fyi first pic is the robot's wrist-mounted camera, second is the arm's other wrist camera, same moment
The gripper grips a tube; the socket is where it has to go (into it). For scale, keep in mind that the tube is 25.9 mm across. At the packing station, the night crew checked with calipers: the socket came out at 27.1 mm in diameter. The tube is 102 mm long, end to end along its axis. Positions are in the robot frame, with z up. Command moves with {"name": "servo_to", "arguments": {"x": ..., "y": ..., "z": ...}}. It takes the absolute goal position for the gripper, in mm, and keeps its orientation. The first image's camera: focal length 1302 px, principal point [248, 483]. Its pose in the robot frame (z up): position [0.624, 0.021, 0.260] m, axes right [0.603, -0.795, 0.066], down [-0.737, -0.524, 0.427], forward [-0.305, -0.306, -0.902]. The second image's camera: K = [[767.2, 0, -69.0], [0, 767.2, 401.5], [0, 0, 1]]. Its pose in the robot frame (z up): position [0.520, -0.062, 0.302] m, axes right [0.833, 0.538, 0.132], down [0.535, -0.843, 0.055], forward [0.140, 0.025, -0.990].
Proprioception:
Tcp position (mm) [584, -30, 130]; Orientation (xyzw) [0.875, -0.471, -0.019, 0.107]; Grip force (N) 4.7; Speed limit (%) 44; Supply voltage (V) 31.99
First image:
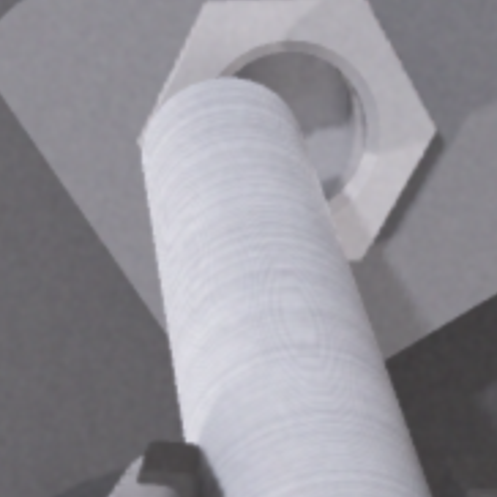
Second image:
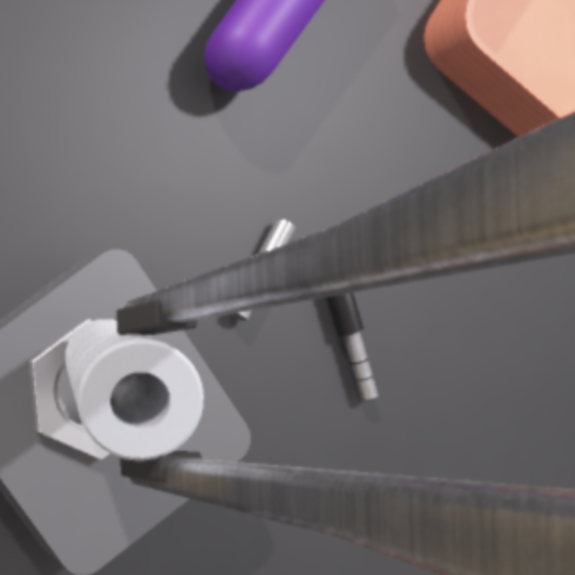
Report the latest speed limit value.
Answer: 44%
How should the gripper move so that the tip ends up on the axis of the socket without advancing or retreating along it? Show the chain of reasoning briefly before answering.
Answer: Now at [584, -30, 130]
Move by [8, -9, 0]
x: 584 + 8 = 592
y: -30 - 9 = -39
z: 130 + 0 = 130
So: {"name": "servo_to", "arguments": {"x": 592, "y": -39, "z": 130}}
